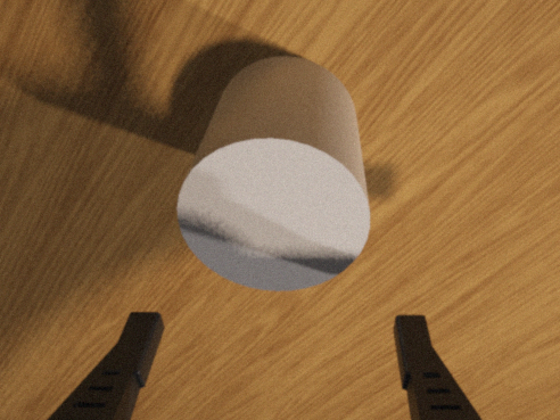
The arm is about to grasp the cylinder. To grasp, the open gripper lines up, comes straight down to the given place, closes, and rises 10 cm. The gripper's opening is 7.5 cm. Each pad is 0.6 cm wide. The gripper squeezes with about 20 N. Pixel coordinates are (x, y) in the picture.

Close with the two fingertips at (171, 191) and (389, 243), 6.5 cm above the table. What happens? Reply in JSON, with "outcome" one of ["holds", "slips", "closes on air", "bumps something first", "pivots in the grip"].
{"outcome": "holds"}
